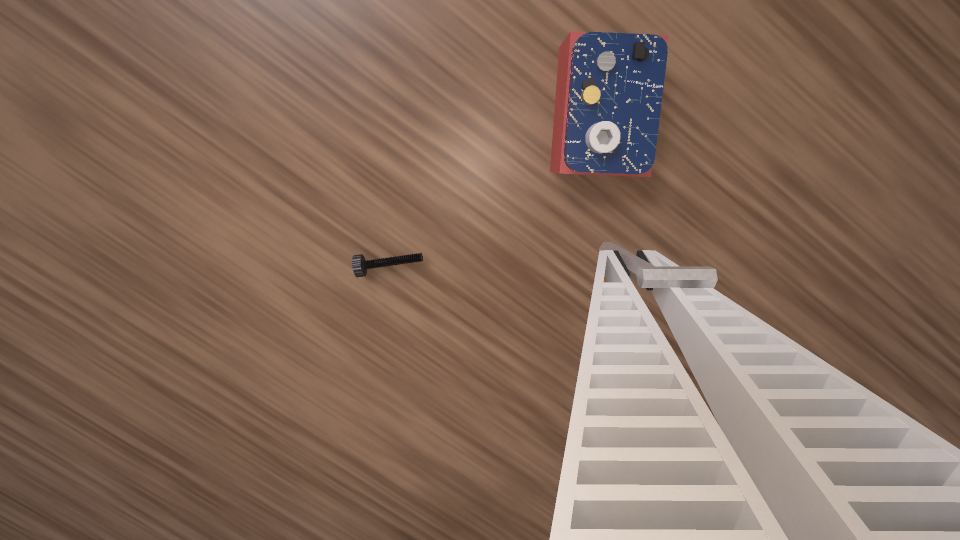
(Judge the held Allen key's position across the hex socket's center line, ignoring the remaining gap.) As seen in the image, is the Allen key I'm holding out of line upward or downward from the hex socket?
downward
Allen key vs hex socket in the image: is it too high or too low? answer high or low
low
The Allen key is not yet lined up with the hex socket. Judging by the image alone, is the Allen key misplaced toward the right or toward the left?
Toward the left
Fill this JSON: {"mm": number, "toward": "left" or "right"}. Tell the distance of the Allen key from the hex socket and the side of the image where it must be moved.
{"mm": 6.2, "toward": "right"}
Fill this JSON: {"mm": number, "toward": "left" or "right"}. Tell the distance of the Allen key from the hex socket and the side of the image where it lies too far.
{"mm": 6.2, "toward": "left"}
